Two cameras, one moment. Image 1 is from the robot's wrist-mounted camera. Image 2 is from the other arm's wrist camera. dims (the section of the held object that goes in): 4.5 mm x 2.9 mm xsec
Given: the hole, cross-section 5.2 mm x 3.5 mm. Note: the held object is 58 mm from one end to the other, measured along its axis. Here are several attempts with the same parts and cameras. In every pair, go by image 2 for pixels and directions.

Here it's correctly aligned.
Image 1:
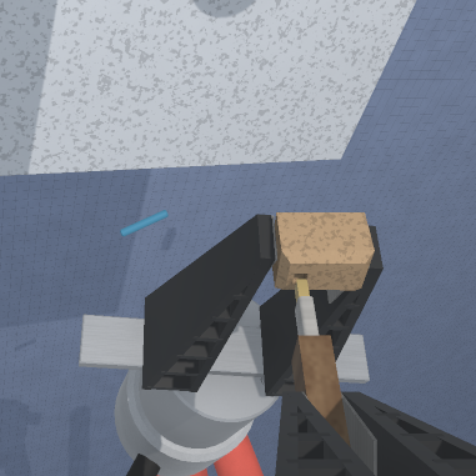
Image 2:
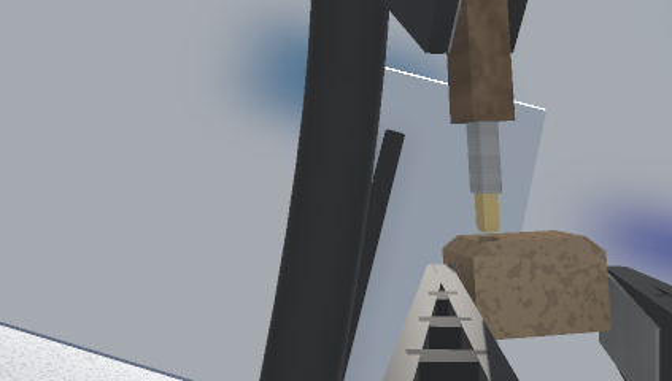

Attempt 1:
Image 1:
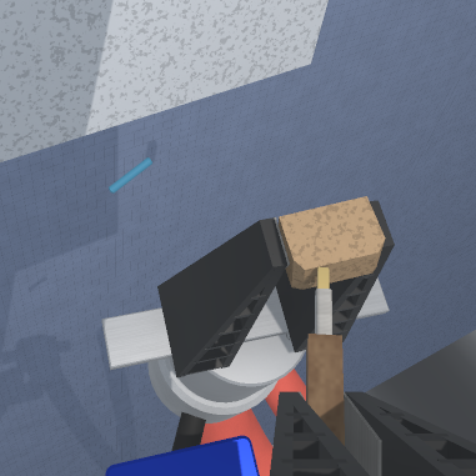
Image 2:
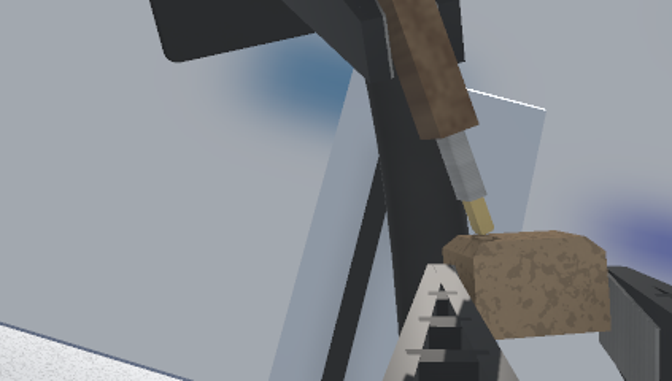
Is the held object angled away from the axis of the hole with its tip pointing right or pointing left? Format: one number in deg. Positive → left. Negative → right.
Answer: -16
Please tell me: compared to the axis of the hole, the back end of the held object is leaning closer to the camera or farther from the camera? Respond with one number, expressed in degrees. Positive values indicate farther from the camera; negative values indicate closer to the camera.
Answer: -7
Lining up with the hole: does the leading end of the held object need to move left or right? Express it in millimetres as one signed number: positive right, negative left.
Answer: 0.7
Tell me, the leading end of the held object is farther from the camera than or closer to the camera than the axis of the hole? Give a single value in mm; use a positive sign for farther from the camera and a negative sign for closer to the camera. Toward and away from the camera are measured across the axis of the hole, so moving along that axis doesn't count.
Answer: 5.8
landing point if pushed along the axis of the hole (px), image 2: [484, 234]

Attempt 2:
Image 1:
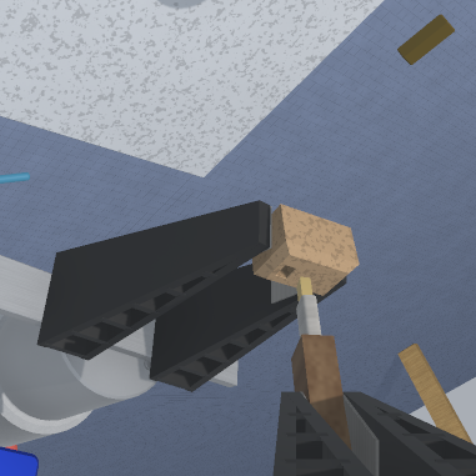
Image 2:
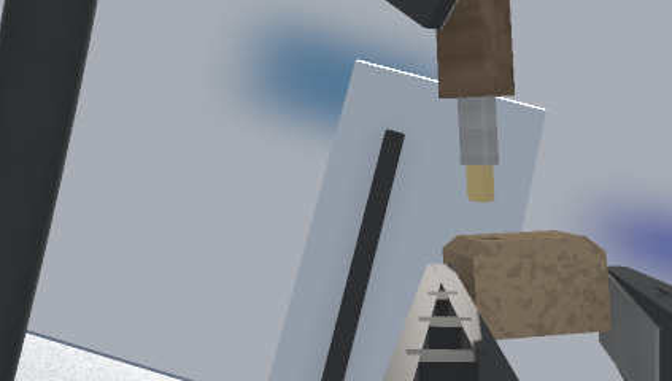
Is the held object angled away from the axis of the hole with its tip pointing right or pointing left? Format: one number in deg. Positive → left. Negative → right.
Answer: 1
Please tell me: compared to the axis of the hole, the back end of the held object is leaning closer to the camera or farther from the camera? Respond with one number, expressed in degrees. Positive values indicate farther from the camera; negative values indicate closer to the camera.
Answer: -2
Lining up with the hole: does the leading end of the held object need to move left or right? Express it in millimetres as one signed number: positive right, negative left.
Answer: 1.0
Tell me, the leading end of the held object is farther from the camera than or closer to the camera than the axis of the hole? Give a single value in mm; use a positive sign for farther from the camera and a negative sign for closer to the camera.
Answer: 5.7
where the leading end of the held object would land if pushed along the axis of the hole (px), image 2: [483, 234]
